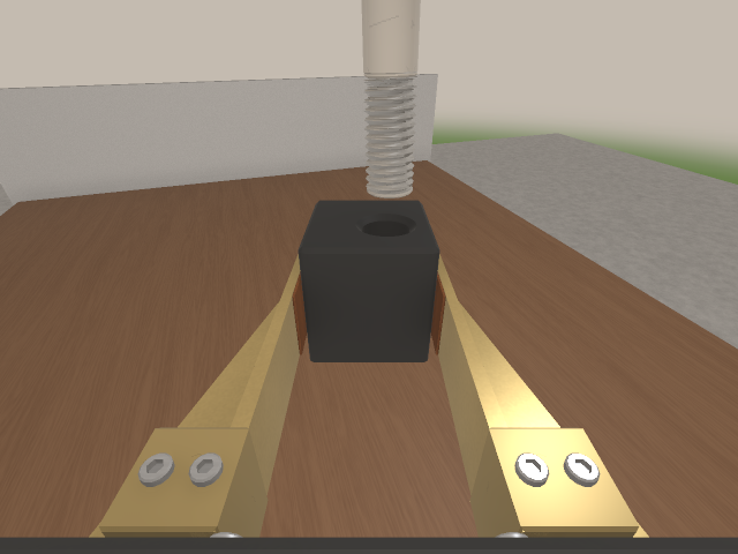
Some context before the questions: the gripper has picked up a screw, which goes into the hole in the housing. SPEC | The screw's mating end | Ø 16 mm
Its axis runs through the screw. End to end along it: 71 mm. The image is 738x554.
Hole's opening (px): x=386, y=224
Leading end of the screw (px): x=389, y=191
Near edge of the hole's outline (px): x=385, y=234
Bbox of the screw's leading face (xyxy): [368, 184, 411, 198]
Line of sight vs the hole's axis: 68°
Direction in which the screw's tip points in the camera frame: [0.02, 0.85, 0.52]
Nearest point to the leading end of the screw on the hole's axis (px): x=386, y=195
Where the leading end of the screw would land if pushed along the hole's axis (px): x=388, y=218

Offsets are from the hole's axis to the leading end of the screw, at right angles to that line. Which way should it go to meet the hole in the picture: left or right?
Left

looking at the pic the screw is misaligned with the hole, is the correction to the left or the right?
to the left

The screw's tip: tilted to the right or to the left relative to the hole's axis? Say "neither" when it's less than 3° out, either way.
neither

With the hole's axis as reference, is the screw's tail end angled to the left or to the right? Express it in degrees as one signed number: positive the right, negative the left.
-1

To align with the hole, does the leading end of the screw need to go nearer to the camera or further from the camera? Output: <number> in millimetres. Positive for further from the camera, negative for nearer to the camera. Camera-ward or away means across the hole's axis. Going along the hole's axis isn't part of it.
-5

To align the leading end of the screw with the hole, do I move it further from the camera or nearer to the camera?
Nearer
